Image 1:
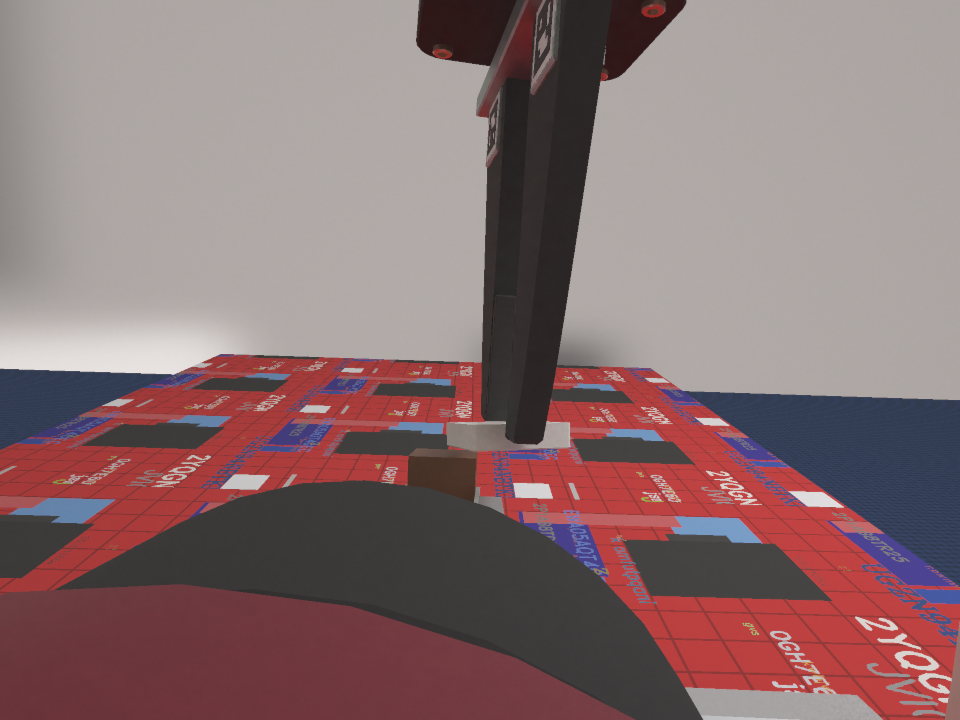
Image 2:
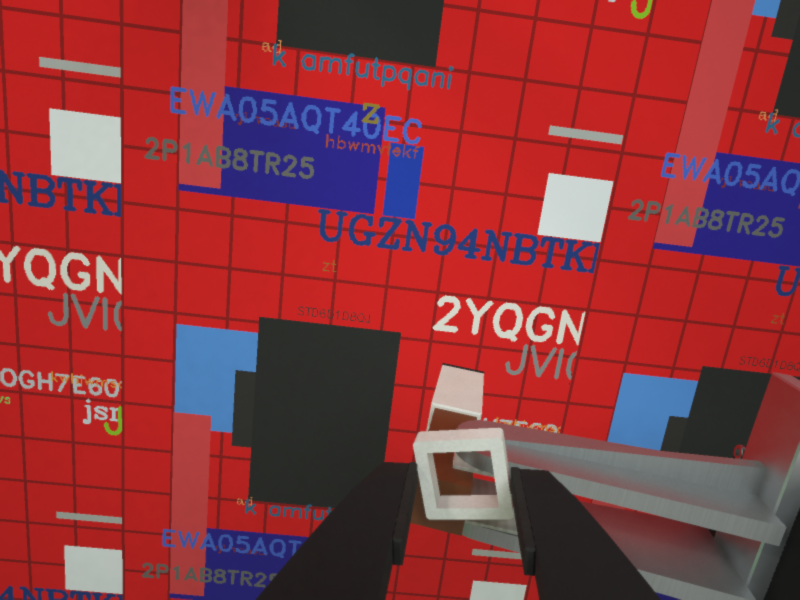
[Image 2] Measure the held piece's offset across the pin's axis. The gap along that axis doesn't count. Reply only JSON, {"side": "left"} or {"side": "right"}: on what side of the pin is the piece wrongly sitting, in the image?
{"side": "right"}

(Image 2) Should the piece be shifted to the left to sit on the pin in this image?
Yes

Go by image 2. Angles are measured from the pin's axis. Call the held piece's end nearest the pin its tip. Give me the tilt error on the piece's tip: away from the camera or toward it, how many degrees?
Toward the camera, 2.5°

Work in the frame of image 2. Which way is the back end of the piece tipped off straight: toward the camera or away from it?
The back end is tipped away from the camera.

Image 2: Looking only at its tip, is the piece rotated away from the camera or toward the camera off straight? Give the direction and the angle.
Toward the camera, 2.5°

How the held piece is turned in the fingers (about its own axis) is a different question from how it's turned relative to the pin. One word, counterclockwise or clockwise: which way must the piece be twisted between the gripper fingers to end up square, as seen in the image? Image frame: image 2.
clockwise

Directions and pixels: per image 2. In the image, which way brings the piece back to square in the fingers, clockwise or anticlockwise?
clockwise

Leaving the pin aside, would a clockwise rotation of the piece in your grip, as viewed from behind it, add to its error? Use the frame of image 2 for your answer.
No

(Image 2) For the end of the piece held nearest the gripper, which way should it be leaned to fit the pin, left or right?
right

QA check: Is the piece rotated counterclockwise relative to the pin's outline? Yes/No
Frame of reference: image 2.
Yes

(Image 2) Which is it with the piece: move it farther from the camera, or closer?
Move it farther from the camera, 14.1 mm.
